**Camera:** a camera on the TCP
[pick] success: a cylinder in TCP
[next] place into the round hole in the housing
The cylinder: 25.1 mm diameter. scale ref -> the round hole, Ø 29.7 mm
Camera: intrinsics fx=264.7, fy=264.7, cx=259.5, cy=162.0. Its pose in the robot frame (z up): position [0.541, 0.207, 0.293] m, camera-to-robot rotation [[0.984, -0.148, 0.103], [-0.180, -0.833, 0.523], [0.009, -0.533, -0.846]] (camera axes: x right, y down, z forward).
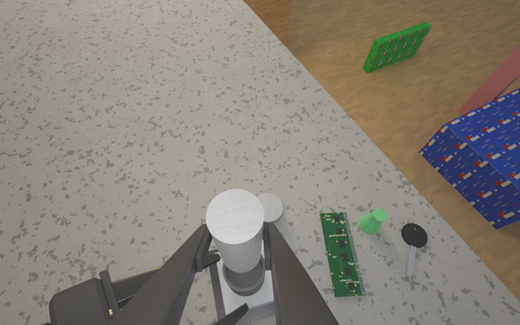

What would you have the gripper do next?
It's lined up and straight, so push it straight in.

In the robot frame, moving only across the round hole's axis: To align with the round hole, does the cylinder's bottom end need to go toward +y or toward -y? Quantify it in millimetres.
0.5 mm +y

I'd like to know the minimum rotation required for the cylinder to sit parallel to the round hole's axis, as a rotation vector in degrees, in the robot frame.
[0, 0, 0]

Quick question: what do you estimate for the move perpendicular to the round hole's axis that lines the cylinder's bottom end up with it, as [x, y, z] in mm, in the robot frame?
[-0.5, 0.5, 0.0]
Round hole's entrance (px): (244, 267)
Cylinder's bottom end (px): (241, 251)
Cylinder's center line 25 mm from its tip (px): (239, 239)

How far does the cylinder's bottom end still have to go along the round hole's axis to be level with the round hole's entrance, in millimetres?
Unclear from nearly end-on: probably 41 to 64 mm. A look from the side would help.
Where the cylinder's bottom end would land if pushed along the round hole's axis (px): (244, 267)
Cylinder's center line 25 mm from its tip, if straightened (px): (239, 240)
